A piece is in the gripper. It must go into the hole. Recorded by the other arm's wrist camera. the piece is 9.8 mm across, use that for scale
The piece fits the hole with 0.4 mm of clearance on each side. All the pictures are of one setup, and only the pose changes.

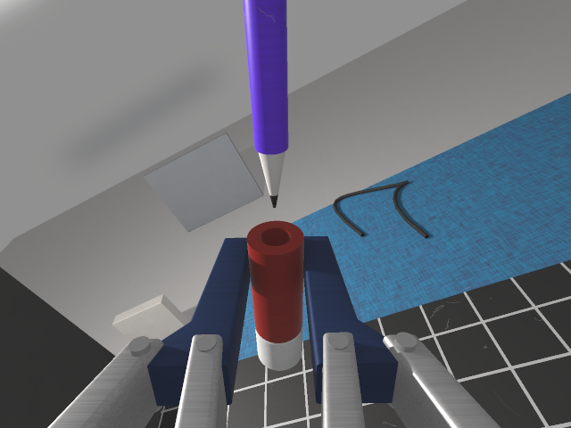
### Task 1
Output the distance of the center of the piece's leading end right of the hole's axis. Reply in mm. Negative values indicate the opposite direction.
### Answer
+0.1
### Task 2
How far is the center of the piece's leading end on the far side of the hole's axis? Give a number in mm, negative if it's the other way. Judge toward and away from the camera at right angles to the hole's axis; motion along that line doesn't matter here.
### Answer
+1.7
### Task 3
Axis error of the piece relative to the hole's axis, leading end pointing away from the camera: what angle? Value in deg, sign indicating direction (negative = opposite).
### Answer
+6
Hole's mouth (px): (275, 236)
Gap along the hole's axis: 10.9 mm

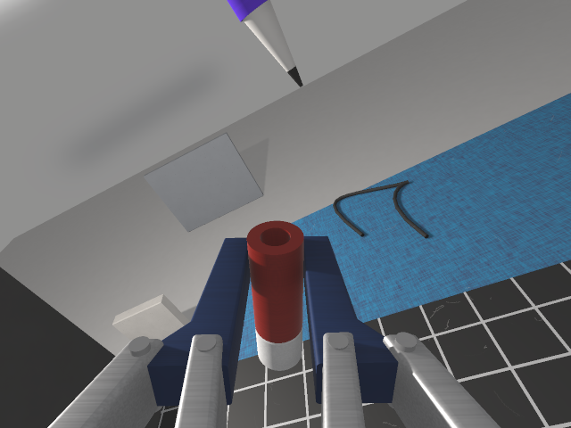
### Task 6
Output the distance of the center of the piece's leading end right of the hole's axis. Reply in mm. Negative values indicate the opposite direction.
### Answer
+8.9
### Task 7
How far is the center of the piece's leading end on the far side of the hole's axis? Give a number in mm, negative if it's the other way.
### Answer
+5.4
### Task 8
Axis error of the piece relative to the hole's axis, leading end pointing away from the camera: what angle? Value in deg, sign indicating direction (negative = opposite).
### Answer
-2
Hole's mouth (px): (275, 236)
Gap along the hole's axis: 48.3 mm

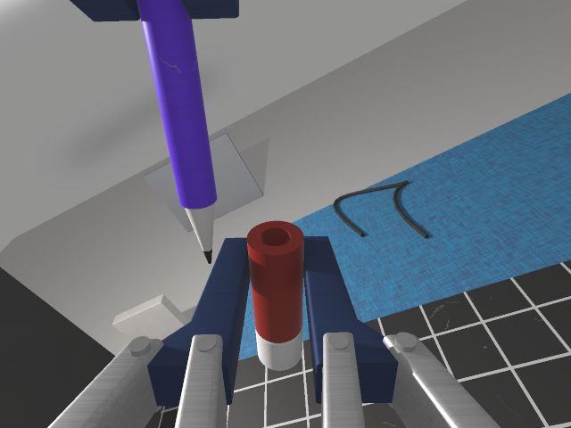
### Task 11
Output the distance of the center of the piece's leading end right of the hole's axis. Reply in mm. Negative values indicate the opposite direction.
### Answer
-21.6
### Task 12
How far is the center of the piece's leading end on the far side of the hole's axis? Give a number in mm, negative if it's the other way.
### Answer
-12.4
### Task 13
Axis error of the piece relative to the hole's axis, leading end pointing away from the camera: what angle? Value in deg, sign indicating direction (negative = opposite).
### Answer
0
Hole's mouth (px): (275, 236)
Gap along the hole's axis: 2.2 mm

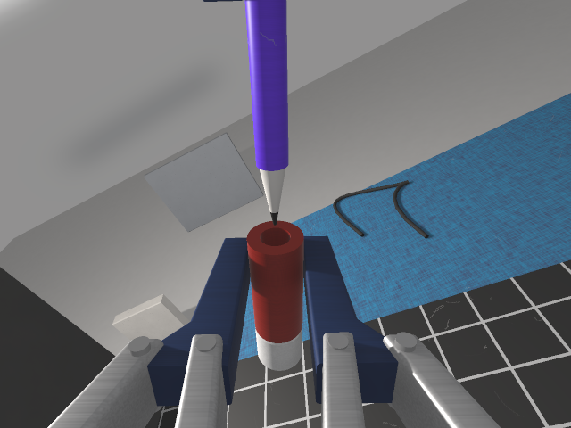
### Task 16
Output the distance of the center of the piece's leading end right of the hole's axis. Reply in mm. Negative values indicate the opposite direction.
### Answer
0.0
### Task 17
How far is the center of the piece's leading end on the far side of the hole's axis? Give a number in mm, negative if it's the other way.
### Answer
0.0
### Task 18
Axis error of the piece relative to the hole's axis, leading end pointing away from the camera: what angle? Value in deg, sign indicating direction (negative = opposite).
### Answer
0
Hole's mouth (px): (275, 236)
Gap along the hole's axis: 5.0 mm

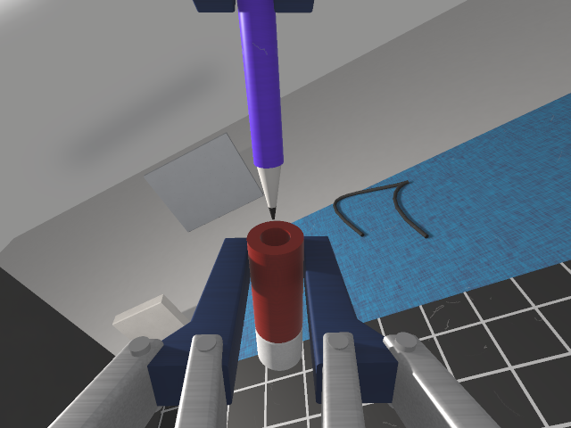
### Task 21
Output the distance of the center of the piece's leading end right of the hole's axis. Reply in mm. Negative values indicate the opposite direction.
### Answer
-0.5
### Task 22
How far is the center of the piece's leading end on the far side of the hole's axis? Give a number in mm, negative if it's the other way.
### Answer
+8.0
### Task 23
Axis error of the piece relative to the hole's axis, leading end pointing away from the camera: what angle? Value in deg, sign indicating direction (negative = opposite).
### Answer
-1
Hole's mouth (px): (275, 236)
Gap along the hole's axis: 2.0 mm

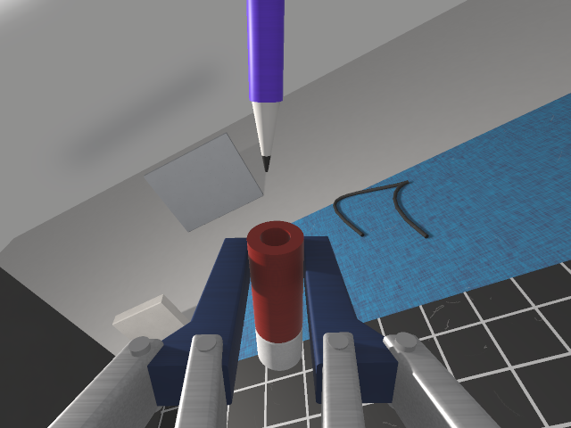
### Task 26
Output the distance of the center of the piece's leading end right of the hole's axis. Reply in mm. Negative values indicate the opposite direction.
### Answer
-1.9
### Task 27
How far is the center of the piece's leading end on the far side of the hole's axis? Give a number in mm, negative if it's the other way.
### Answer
+4.8
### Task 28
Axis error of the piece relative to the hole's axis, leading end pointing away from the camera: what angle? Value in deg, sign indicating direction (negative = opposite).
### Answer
-5
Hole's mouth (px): (275, 236)
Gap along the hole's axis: 22.5 mm

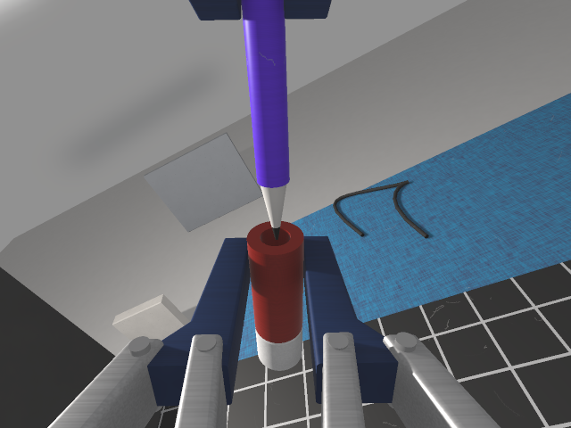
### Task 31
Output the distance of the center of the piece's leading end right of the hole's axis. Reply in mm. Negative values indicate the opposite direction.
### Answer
+0.5
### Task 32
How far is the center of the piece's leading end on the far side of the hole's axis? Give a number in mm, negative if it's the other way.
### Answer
-3.1
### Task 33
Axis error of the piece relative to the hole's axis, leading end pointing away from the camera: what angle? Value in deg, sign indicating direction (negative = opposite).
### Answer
0
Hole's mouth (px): (275, 236)
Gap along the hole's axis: 1.3 mm

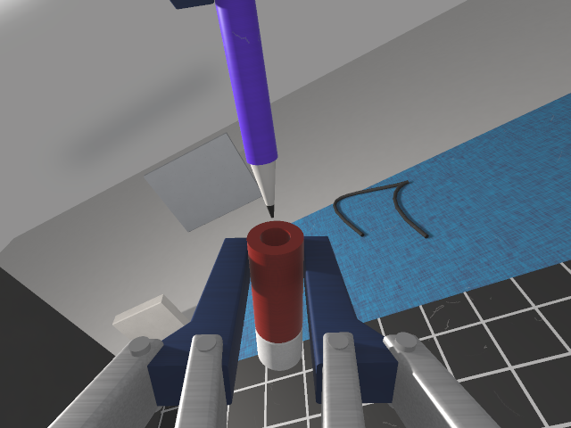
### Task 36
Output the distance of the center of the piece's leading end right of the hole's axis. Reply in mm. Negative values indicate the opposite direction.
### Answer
-0.7
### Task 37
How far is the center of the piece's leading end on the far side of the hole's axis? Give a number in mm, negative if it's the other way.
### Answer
+3.8
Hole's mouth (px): (275, 236)
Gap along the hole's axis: 5.5 mm
